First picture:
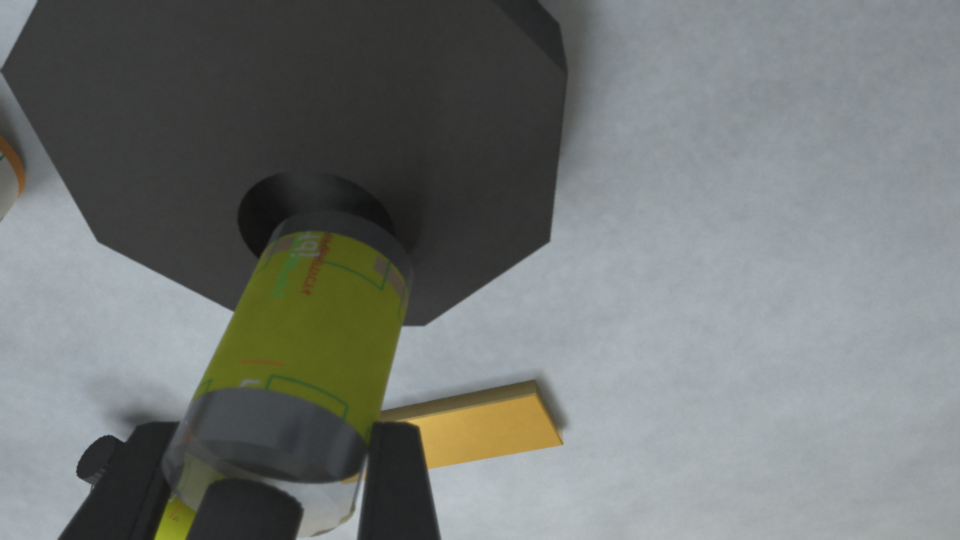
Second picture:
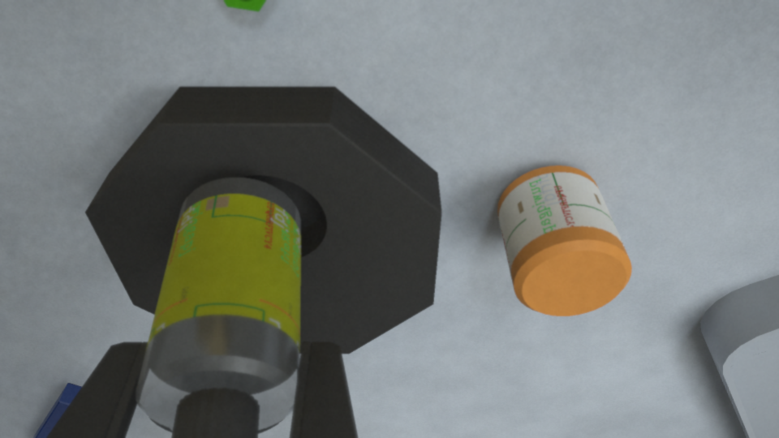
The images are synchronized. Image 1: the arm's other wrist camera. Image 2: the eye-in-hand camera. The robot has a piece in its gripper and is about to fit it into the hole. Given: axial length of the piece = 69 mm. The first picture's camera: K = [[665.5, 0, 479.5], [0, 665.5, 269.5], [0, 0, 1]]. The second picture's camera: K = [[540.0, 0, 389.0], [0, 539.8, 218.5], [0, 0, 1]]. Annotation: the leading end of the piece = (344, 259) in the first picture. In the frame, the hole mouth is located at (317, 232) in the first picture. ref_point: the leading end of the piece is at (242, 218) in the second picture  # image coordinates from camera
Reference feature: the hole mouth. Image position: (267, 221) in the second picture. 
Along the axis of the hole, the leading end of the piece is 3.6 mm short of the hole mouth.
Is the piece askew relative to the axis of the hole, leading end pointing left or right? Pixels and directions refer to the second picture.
left

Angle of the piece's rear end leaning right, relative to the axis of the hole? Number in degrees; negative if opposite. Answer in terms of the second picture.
6.2

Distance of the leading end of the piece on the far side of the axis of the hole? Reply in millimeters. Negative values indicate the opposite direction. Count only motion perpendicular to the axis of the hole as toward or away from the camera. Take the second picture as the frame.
-2.6

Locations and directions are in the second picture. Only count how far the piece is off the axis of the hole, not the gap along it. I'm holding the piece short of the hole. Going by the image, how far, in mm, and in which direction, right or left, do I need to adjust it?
7.0 mm, right

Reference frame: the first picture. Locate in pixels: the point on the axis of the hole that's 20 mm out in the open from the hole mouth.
(300, 299)

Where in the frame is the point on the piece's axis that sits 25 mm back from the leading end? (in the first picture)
(312, 347)

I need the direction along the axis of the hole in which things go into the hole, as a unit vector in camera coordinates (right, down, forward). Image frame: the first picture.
[0.00, -0.72, 0.70]

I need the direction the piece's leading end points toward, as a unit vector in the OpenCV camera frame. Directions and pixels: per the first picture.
[0.11, -0.71, 0.69]

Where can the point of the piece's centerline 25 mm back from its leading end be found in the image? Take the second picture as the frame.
(234, 286)

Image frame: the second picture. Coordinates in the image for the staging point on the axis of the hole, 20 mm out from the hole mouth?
(255, 273)

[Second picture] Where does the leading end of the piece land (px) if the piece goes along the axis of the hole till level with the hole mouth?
(244, 209)

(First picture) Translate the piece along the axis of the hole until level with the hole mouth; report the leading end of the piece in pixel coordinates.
(346, 248)
